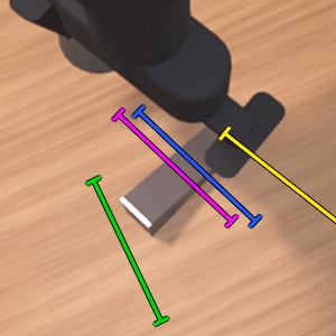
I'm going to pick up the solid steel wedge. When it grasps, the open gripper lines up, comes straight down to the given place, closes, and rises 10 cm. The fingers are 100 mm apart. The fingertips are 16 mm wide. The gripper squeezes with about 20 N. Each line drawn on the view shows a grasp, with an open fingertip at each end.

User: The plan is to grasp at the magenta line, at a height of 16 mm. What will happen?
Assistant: It's held firmly, and lifts cleanly.
